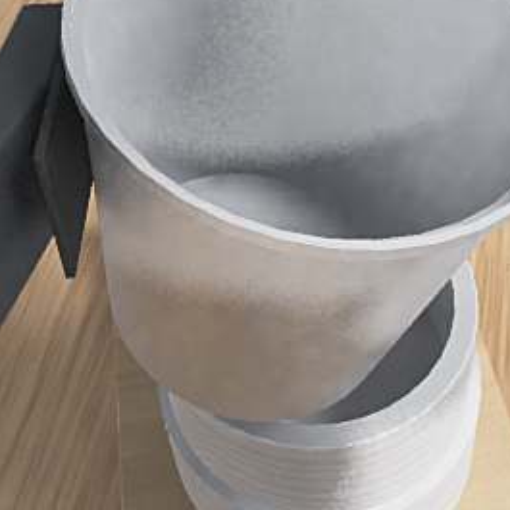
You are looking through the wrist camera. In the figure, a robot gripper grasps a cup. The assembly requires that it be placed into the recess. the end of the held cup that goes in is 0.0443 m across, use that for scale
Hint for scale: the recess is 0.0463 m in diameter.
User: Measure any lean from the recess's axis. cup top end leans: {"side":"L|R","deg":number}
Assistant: {"side":"R","deg":13}
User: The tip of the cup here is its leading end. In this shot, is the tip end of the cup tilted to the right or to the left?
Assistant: It's tilted to the left.
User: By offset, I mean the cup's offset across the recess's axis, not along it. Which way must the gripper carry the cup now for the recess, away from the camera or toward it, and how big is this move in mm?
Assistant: Away from the camera, 3.9 mm.
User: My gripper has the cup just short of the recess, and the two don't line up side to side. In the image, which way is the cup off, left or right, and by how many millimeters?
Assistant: Left, 9.5 mm
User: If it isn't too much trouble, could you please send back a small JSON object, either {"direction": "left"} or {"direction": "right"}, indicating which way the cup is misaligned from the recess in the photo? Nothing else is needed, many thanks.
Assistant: {"direction": "left"}
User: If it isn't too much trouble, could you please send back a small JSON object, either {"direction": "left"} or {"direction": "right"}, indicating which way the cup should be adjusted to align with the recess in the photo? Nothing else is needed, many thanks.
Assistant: {"direction": "right"}
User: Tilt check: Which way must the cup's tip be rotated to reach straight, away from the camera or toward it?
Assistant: The tip must be rotated 3° toward the camera.
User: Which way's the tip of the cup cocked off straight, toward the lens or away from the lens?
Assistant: Away
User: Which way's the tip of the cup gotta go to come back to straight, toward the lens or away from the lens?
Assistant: Toward
